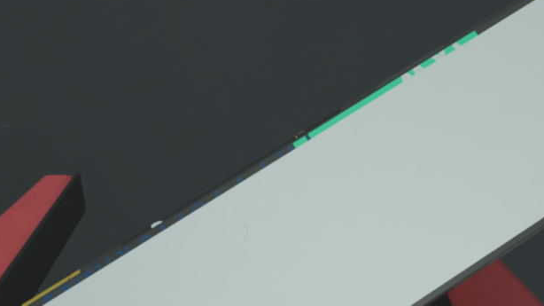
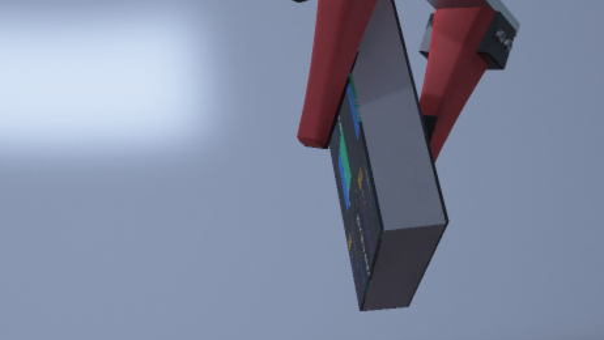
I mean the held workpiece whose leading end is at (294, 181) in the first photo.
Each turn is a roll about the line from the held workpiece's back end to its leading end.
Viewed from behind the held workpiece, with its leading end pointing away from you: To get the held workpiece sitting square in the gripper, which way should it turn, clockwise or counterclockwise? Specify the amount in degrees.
31° clockwise

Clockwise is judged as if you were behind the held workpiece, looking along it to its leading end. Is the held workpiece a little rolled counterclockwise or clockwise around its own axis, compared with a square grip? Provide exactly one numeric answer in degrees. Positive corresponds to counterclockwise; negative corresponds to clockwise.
31

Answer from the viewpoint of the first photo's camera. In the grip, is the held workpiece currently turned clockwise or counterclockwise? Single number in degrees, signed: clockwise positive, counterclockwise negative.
-31
